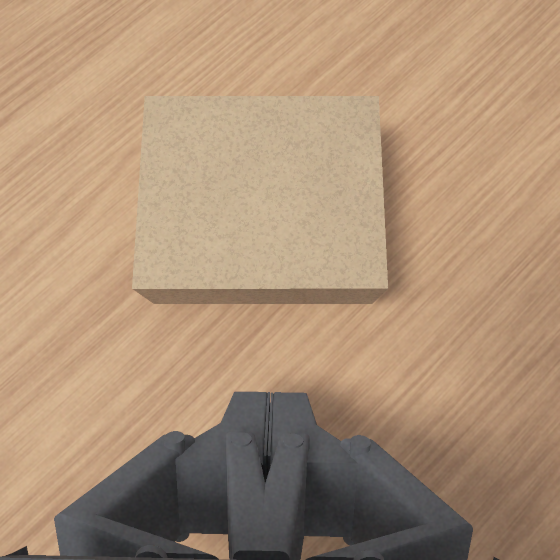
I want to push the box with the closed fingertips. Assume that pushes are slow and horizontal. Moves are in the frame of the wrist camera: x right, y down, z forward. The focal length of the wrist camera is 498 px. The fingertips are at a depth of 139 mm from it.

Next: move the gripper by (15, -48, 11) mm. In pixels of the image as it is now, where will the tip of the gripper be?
(321, 254)

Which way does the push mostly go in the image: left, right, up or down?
up

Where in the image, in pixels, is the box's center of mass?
(262, 203)

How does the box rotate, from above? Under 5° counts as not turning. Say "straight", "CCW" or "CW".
CCW

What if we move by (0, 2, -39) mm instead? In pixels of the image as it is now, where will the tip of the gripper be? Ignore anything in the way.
(266, 492)
